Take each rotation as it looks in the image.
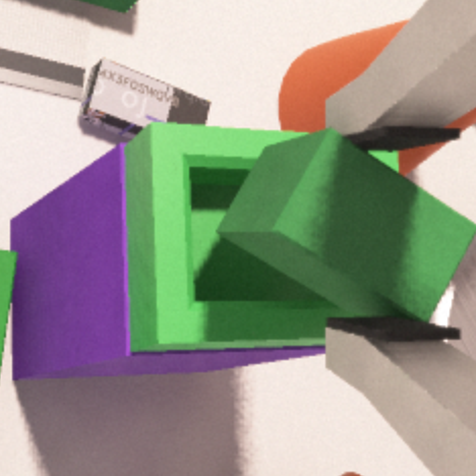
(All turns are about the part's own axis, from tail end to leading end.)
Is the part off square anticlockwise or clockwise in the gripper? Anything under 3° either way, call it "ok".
clockwise
